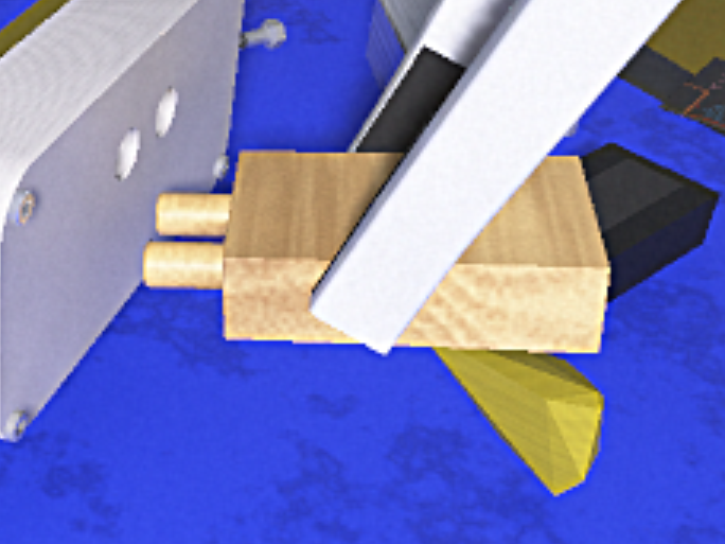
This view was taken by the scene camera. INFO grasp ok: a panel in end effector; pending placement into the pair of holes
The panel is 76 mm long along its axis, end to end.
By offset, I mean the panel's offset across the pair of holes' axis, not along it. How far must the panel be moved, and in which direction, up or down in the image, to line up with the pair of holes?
18 mm up
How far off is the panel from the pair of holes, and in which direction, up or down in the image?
18 mm down
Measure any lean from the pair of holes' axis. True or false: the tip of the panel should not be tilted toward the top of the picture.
False
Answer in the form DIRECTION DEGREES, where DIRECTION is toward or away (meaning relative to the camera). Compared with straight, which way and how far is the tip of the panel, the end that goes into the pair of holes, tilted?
toward 10
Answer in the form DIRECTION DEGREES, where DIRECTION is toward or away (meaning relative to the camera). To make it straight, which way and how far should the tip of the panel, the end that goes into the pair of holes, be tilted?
away 10
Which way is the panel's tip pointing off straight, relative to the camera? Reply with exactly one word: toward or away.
toward
